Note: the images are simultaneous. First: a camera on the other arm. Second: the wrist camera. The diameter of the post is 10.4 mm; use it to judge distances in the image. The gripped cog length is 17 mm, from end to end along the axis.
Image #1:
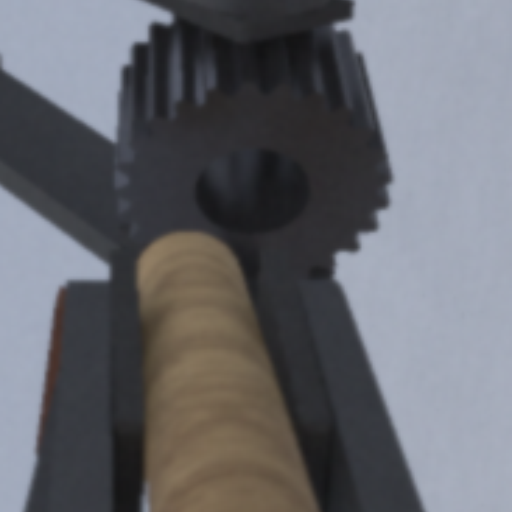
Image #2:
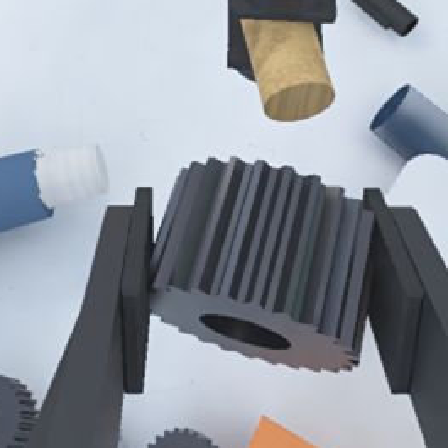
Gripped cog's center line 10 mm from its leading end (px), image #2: (258, 278)
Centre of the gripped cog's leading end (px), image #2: (275, 208)
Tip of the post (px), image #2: (299, 103)
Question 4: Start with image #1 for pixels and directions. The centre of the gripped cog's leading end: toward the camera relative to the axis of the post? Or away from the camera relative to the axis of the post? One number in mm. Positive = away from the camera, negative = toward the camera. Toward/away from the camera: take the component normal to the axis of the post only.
-3.0
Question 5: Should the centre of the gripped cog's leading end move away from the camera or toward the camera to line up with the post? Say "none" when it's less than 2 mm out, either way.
Away
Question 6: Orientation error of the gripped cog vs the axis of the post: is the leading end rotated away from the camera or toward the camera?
Away
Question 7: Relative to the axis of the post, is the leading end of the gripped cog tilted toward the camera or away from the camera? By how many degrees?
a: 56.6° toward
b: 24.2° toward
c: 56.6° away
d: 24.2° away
d
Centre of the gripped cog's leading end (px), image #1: (252, 192)
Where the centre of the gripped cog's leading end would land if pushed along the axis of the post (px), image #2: (257, 134)
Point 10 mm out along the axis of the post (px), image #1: (180, 248)
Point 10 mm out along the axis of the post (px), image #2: (317, 166)
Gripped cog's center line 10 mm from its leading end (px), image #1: (246, 131)
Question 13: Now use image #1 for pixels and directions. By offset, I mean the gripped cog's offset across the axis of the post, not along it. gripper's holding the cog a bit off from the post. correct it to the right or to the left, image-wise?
to the left
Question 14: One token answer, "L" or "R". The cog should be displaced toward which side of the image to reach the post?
L
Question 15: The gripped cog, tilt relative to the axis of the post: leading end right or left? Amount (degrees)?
9.3° left
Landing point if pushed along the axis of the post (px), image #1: (268, 229)
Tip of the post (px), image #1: (187, 284)
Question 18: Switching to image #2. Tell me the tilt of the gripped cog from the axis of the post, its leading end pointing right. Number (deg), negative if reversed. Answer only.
25.6
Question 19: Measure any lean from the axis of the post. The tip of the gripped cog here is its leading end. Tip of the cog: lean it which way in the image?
Left
